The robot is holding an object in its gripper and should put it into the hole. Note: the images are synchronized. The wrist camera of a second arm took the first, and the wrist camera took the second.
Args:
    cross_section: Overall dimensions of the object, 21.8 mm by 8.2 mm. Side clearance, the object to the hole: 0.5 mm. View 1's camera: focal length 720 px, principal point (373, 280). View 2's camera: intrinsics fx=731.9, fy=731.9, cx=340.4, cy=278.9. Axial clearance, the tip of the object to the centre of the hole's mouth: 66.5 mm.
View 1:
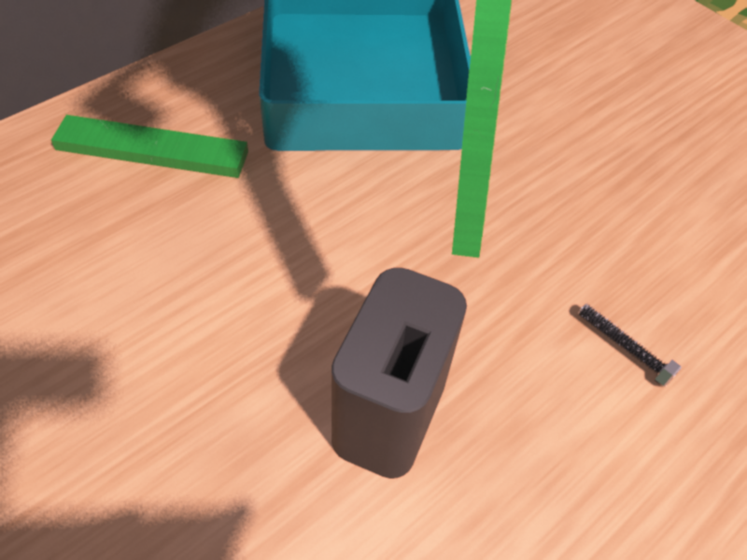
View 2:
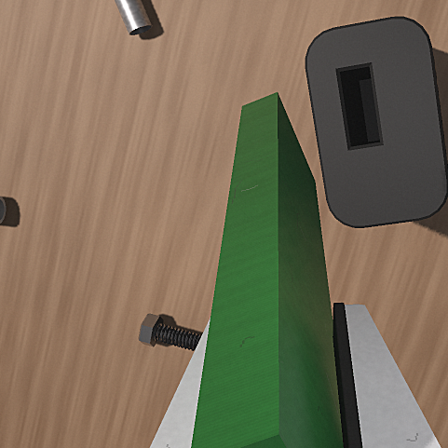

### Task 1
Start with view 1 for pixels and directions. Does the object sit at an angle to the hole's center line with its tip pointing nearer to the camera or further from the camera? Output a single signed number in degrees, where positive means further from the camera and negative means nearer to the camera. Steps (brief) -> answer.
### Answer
Tip at (468, 237)
50 mm back along its center line: (486, 76)
If it were straight, that would be at (499, 112)
The difference has a component of 43.0 px further from the camera
At about 2.54 px/mm, that's 43.0 / 2.54 = 16.9 mm
Its rear end leans asin(16.9 / 50) = 20° that way, so its tip points nearer to the camera
Answer: -20
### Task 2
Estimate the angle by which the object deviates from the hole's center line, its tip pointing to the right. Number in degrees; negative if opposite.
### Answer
6
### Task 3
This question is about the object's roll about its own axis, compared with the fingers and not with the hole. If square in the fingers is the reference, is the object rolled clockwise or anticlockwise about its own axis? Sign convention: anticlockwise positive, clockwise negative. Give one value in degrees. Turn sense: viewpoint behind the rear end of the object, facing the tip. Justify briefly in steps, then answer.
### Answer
Across its tip, its midline runs from (455, 236) to (482, 239)
Square in the fingers, that would run from (456, 234) to (480, 241)
So it's rolled about 21° anticlockwise
Answer: 21
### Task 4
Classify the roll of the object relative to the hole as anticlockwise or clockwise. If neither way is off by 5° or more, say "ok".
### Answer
anticlockwise
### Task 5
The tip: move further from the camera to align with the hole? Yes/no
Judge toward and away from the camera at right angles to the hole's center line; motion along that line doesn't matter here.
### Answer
no
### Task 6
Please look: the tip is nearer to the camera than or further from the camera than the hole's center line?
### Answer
further
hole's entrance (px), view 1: (406, 351)
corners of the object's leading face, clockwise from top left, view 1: (458, 219), (484, 222), (479, 258), (451, 254)
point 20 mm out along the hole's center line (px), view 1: (411, 323)
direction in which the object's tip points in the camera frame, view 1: [-0.02, 0.83, 0.56]
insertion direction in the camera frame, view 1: [-0.05, 0.58, 0.82]
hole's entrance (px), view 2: (359, 107)
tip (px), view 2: (279, 144)
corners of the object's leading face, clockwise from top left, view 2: (242, 106), (277, 91), (315, 181), (281, 193)
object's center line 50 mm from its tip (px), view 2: (280, 245)
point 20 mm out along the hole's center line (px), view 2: (351, 105)
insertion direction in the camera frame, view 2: [0.14, -0.21, 0.97]
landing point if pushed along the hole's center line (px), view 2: (326, 137)
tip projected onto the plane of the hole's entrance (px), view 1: (441, 346)
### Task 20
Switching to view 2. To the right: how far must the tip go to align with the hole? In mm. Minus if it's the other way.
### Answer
10.2
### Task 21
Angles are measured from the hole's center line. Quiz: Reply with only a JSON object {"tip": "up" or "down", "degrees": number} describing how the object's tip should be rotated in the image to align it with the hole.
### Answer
{"tip": "down", "degrees": 17}
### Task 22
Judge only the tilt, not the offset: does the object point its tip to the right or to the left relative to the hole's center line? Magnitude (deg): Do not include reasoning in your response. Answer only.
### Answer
left, 12°
